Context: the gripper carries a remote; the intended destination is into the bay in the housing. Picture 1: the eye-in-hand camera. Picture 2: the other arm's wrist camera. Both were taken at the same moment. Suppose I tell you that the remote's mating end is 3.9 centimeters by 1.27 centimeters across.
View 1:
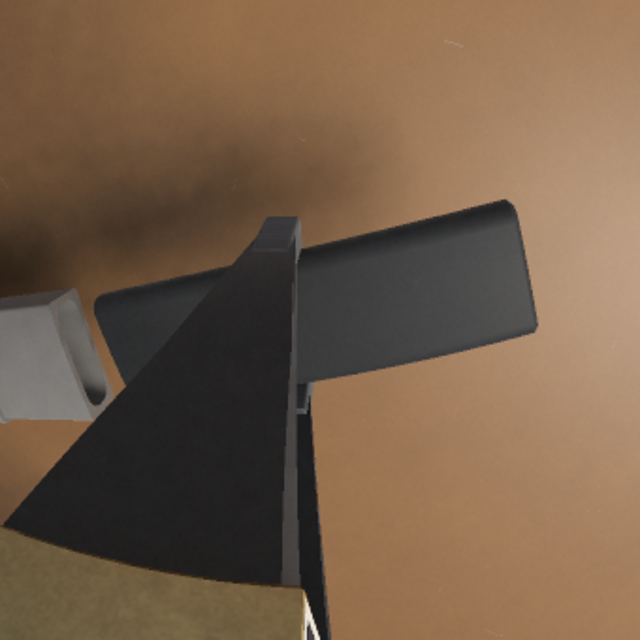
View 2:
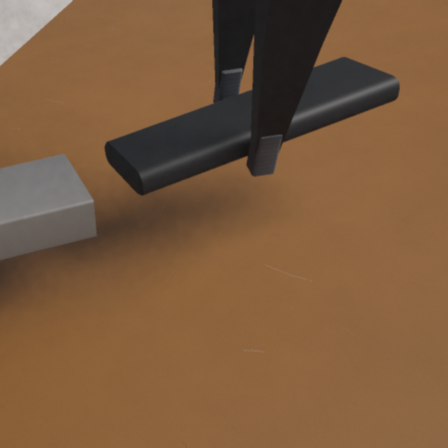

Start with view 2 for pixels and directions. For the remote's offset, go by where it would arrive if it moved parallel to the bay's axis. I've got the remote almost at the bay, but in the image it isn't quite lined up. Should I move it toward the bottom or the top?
bottom

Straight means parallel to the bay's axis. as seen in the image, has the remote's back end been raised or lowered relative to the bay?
it's been raised.

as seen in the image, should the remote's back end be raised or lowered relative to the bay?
it should be lowered.

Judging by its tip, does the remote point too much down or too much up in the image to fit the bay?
down
